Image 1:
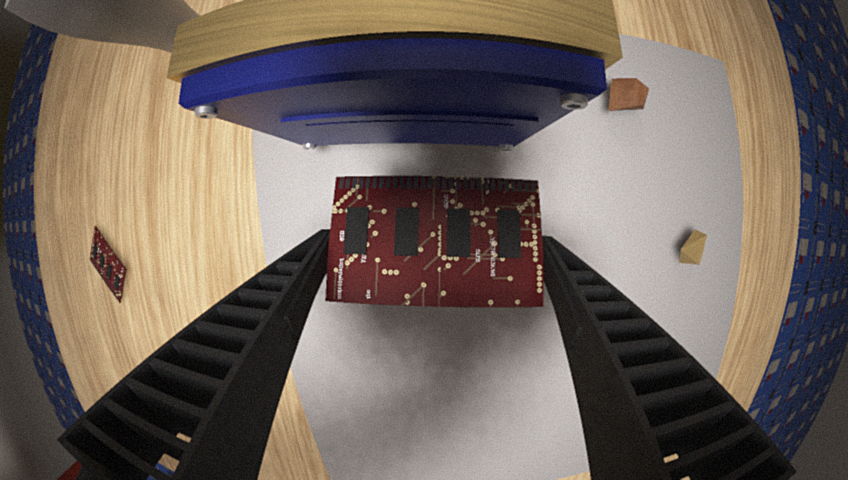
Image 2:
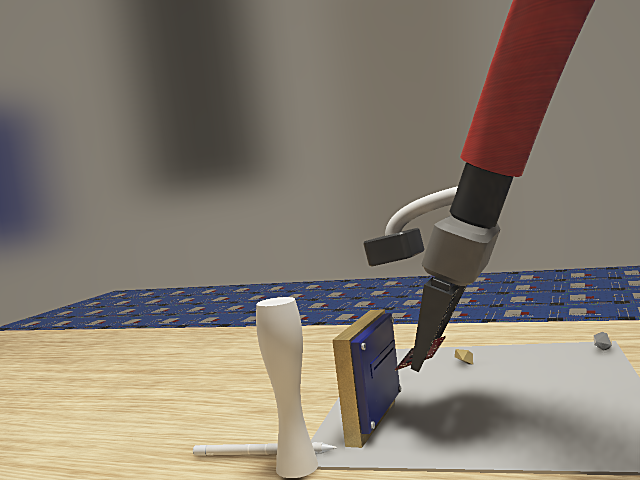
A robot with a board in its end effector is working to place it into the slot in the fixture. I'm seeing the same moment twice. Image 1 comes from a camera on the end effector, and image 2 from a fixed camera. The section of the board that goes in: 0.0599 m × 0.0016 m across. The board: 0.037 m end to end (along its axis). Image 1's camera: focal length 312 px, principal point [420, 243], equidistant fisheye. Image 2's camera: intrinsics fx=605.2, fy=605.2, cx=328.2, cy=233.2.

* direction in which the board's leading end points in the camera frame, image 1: [0.03, -0.98, 0.19]
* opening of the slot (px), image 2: [384, 358]

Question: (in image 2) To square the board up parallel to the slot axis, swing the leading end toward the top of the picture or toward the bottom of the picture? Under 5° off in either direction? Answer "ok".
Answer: up

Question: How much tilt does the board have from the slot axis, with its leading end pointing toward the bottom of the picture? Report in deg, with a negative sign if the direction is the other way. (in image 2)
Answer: 19
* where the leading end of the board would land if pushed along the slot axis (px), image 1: [438, 123]
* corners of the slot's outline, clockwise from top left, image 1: [305, 124], [513, 124], [511, 125], [308, 125]

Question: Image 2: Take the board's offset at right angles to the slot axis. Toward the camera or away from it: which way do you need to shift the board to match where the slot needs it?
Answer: Toward

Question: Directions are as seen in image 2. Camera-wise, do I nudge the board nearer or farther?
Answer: nearer

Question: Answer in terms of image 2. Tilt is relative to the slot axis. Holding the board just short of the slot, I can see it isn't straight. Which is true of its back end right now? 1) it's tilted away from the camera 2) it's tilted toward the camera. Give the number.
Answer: 2
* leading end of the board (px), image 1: [437, 176]
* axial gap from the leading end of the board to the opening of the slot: 15.7 mm
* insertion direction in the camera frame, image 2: [-0.92, 0.07, 0.39]
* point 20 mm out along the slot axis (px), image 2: [405, 358]
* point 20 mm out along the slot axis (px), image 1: [404, 190]
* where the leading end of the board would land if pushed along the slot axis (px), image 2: [387, 359]
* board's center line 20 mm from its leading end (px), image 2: [422, 352]
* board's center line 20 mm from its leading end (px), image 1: [435, 245]
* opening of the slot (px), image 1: [406, 120]
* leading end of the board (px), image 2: [403, 359]

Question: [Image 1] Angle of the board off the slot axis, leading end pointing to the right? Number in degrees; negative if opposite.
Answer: 1
